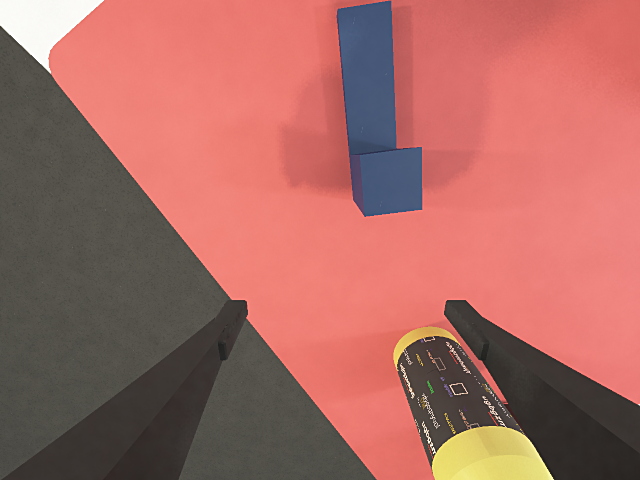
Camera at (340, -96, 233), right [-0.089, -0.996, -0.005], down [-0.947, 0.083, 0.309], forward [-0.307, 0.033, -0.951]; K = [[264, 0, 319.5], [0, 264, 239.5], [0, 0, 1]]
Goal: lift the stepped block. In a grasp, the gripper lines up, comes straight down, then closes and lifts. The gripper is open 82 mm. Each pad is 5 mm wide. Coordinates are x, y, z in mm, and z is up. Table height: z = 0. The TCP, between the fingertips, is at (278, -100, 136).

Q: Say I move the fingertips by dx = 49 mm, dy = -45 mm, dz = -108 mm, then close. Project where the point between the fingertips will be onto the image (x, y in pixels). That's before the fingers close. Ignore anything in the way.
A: (389, 165)

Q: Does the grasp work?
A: Yes.

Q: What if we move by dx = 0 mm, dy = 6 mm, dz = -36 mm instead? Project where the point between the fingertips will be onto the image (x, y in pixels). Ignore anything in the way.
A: (329, 271)

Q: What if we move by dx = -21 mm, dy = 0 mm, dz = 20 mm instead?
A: (353, 385)

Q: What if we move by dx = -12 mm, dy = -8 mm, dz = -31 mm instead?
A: (357, 293)

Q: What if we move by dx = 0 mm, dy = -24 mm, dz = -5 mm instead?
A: (400, 296)
